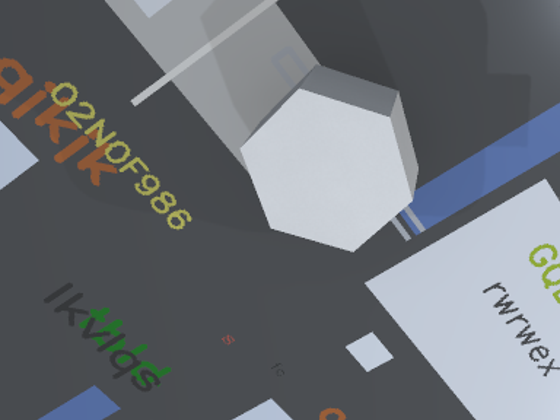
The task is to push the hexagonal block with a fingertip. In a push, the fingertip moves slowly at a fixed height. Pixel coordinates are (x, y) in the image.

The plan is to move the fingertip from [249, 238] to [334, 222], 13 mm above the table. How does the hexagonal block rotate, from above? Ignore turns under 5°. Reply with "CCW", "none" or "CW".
CCW
